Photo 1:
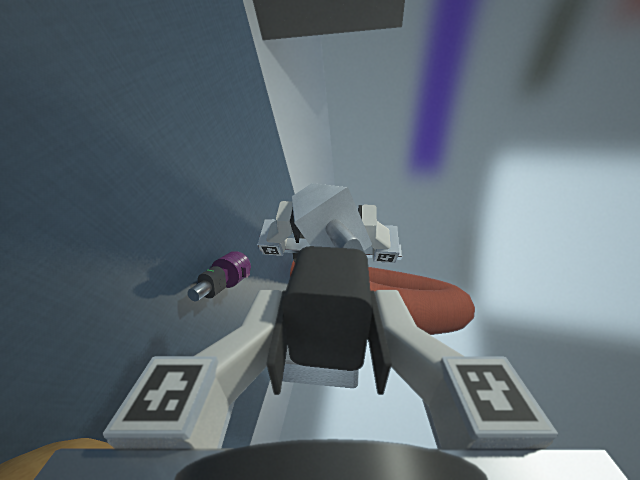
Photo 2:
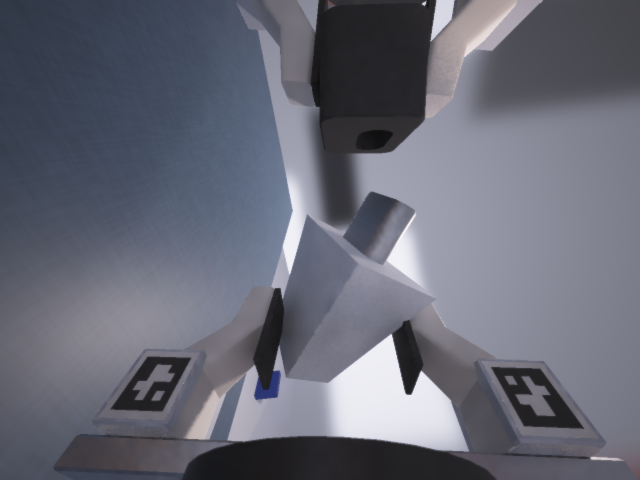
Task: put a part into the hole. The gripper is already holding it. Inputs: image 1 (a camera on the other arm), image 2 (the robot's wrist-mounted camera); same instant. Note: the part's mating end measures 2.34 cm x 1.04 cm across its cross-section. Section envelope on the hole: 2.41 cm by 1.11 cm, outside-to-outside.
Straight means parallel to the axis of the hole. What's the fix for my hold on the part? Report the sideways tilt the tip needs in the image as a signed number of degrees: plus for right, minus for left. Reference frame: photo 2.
-29°
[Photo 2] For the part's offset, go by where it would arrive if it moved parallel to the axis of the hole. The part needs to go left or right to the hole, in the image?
Left
